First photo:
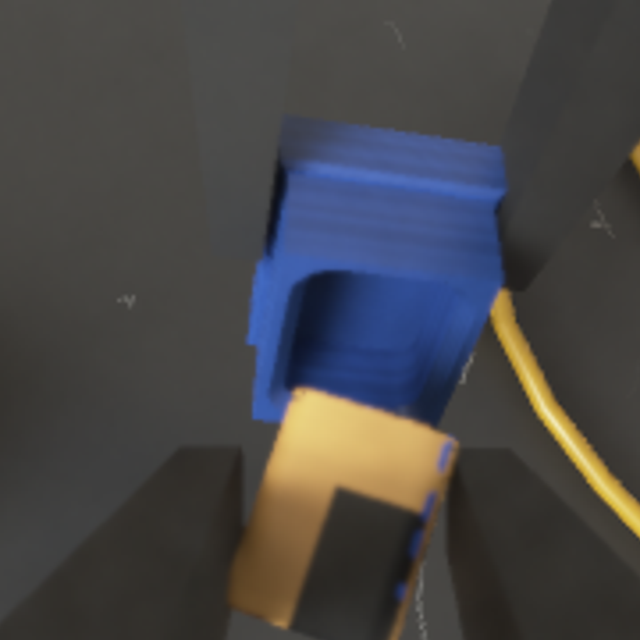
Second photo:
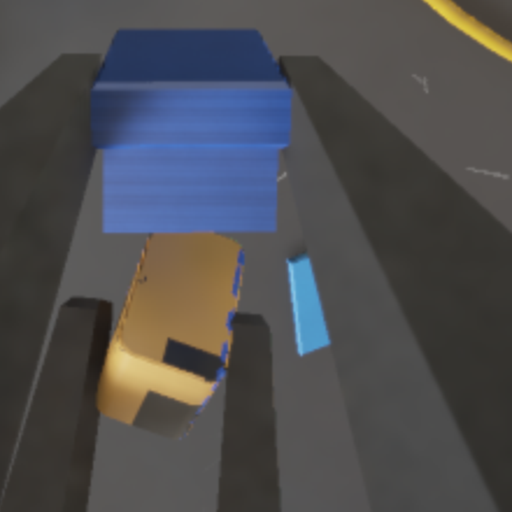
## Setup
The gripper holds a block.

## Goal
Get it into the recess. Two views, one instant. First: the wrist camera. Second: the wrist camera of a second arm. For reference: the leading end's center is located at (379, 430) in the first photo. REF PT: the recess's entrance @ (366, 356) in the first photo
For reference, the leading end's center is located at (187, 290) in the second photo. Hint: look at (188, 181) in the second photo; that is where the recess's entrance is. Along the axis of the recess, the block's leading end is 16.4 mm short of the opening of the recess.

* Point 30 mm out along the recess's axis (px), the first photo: (369, 567)
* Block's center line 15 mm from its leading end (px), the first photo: (337, 557)
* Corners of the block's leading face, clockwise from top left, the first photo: (295, 383), (456, 434), (448, 469), (318, 427)
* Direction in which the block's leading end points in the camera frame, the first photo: [0.32, -0.92, 0.22]
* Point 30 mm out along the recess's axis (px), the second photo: (186, 333)
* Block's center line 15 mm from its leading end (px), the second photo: (166, 332)
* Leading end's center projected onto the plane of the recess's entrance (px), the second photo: (188, 201)
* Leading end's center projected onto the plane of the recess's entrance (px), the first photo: (377, 321)
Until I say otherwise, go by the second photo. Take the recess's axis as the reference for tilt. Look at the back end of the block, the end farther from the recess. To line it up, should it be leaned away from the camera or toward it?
Toward it
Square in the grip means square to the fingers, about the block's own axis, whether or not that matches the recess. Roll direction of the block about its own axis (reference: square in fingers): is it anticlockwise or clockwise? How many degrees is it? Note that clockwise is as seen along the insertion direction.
4 degrees anticlockwise
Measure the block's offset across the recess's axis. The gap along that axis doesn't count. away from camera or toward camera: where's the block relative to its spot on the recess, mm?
toward camera, 7.3 mm
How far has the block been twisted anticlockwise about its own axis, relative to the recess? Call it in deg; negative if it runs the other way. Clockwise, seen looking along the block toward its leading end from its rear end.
10
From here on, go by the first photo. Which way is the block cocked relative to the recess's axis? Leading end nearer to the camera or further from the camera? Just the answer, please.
Nearer
